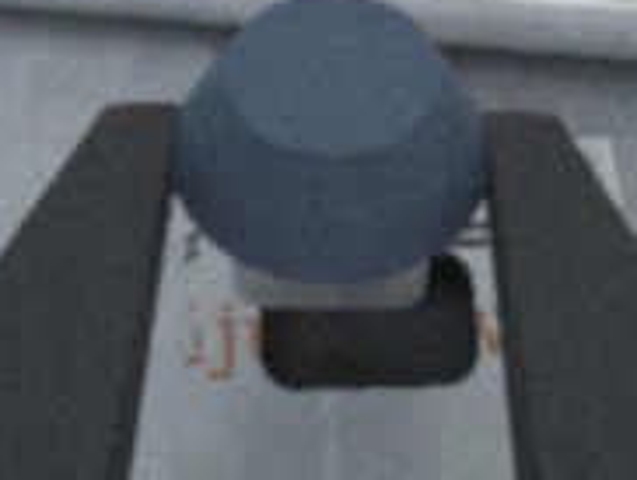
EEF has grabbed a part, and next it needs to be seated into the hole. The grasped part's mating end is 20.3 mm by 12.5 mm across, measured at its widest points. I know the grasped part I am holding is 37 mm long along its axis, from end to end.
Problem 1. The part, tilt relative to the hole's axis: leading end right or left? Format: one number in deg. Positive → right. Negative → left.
-2.2
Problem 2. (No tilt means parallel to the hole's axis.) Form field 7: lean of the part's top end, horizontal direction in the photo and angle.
Right, 2.2°
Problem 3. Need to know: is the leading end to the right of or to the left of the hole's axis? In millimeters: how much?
4 mm left
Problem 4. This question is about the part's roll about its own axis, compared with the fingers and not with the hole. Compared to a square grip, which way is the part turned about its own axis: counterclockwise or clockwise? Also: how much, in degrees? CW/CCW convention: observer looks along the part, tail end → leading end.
1.1° counterclockwise
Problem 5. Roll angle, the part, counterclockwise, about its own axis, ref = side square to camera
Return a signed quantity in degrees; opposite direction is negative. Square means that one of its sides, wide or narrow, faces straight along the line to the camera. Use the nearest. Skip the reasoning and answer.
+1.1
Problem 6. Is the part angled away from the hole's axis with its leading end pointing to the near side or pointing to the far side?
Far side
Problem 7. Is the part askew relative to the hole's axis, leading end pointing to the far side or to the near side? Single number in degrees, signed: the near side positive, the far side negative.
-2.1
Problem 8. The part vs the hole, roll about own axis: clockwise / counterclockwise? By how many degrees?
1.0° clockwise
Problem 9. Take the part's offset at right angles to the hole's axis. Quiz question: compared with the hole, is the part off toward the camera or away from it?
Away from it
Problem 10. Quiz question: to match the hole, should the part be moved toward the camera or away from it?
Toward it
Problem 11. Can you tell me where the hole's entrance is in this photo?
(368, 317)
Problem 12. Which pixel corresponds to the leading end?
(328, 254)
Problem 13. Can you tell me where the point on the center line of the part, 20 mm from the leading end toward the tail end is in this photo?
(330, 162)
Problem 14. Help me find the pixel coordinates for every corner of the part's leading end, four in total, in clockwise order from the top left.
(241, 204), (415, 205), (419, 308), (236, 307)
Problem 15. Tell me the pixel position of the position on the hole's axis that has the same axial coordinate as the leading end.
(367, 284)
